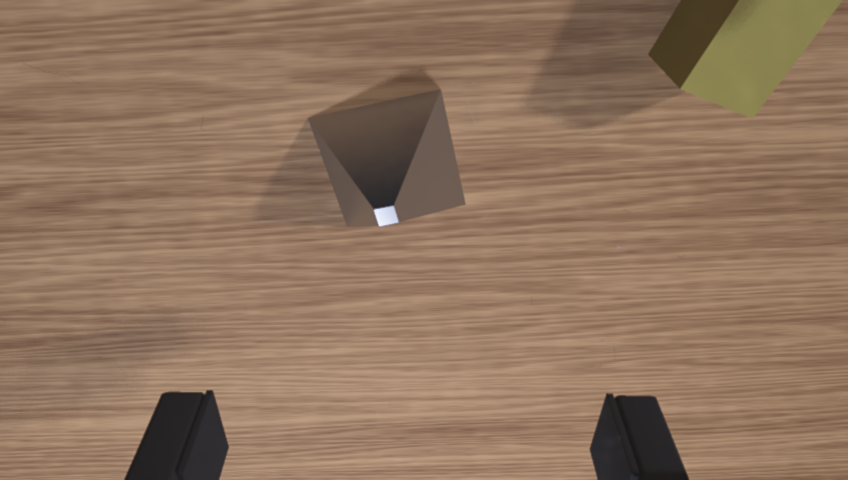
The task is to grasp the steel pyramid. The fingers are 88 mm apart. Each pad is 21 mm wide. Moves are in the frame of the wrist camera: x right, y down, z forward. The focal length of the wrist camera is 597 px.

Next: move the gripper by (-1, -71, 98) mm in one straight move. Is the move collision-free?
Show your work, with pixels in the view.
Path of the gripper's tip: (410, 420) to (413, 168)
Height above the table: 108 mm to -13 mm
After 109 mm, a finger hits the table at (534, 162).
Answer: No.
